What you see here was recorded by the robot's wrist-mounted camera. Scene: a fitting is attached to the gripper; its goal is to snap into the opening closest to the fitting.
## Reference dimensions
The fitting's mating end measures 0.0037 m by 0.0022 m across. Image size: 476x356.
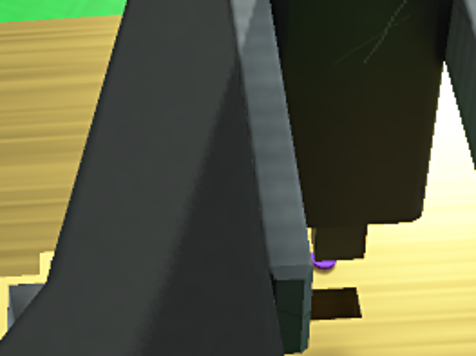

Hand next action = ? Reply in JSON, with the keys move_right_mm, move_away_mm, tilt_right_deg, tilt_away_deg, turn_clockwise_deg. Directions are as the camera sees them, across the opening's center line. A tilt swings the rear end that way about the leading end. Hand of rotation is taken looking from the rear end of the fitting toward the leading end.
{"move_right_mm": -0.1, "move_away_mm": 0.2, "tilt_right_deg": 0, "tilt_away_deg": 0, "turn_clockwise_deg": 0}

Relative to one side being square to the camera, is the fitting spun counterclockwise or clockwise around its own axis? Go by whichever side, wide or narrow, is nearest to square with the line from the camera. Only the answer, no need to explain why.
Counterclockwise
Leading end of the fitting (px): (337, 249)
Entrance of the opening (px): (331, 303)
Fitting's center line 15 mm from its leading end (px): (348, 112)
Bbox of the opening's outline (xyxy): [302, 287, 361, 320]
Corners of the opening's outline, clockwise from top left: (302, 290), (355, 287), (361, 317), (306, 320)
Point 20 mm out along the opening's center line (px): (345, 131)
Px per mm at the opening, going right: 13.1
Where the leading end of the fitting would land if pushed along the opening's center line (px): (332, 306)
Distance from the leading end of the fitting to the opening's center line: 0.2 mm
